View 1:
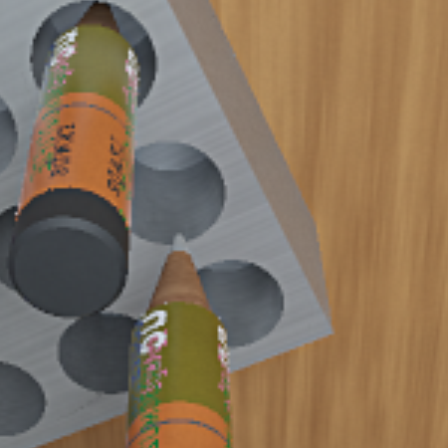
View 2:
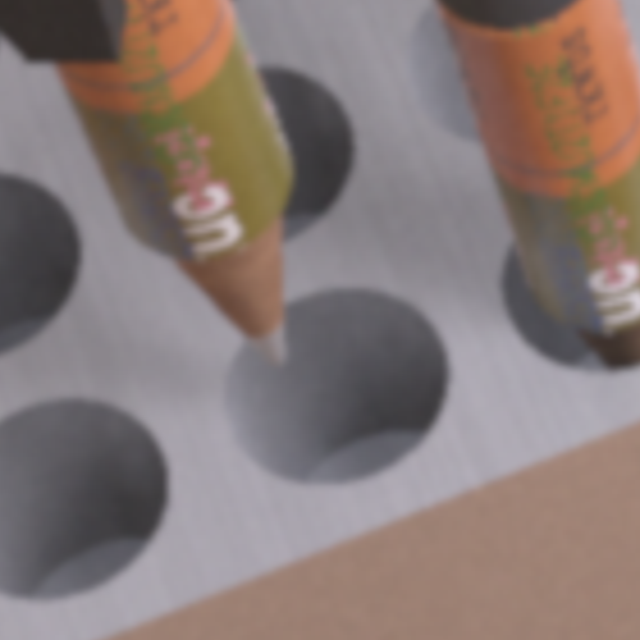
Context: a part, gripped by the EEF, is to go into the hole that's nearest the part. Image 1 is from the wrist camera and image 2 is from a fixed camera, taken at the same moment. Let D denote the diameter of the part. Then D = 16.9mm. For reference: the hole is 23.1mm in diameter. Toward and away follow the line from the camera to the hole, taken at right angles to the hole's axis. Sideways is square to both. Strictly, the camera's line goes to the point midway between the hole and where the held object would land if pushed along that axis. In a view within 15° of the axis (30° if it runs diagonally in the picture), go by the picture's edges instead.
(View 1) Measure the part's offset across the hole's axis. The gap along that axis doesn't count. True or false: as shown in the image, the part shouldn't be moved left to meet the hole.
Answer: False
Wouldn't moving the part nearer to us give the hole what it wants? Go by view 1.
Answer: Yes
